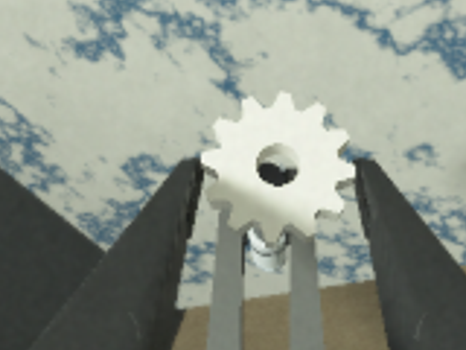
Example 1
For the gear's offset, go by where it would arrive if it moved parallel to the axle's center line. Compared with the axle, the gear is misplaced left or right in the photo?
Right
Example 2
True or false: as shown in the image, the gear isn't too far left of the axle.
True
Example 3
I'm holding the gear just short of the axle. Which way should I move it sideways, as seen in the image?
Left.
